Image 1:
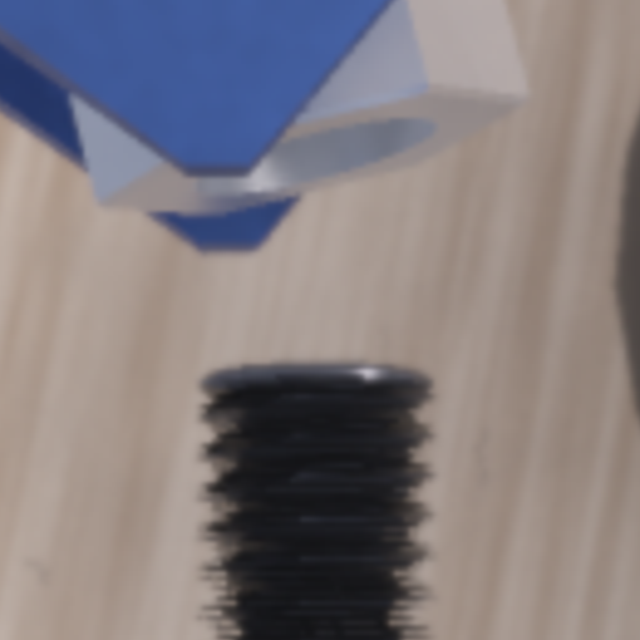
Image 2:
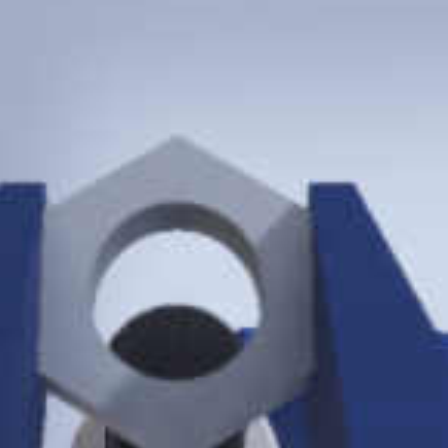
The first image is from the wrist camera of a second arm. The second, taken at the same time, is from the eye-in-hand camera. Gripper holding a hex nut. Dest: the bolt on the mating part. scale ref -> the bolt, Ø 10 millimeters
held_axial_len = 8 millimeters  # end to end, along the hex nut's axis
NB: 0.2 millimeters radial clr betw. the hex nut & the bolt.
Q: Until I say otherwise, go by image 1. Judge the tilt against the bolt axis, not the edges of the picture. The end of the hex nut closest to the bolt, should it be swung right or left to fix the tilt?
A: It should be swung left.
